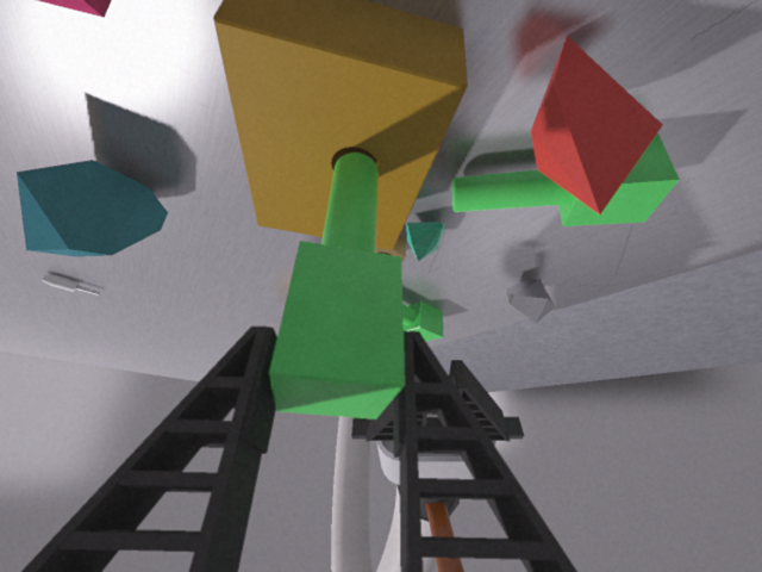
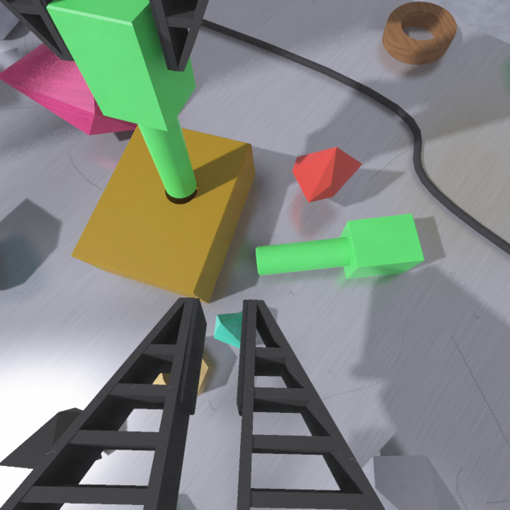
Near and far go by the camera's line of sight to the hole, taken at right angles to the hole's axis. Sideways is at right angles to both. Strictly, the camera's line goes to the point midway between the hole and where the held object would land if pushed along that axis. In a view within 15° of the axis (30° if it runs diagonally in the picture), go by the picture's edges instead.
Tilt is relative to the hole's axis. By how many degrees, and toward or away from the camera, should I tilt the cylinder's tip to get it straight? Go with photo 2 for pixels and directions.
5 degrees, away from the camera.
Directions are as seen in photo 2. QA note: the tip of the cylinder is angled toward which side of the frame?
Left
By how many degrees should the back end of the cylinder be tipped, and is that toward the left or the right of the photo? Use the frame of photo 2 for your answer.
8°, toward the left.
